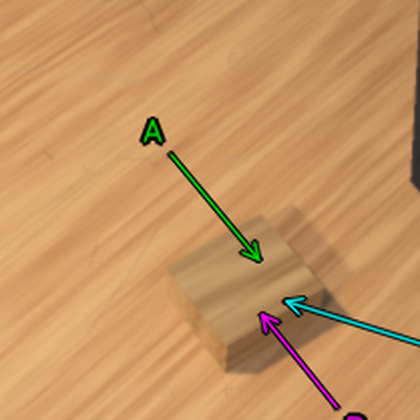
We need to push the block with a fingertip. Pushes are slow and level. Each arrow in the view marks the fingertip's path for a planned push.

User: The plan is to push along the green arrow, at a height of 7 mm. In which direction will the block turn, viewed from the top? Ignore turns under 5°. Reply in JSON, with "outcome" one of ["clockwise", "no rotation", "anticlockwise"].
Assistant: {"outcome": "clockwise"}
